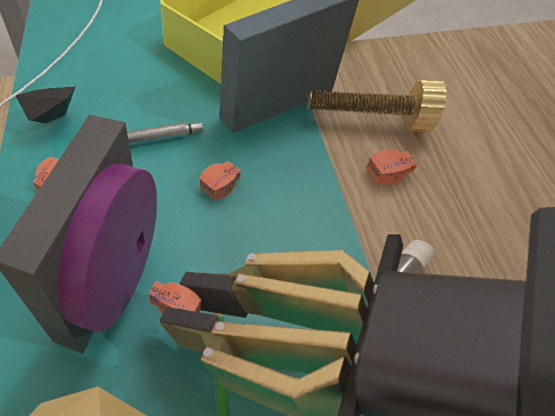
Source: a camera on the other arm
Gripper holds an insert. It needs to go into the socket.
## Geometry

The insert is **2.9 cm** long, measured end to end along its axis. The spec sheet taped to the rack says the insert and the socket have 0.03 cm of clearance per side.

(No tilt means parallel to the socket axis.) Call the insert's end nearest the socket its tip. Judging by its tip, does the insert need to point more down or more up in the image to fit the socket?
down
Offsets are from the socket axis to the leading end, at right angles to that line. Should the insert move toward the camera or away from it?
away
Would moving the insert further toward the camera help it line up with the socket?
No
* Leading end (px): (153, 292)
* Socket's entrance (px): (141, 242)
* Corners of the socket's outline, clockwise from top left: (142, 230), (145, 243), (139, 255), (136, 242)
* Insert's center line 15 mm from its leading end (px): (175, 303)
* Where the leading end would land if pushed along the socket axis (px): (123, 282)
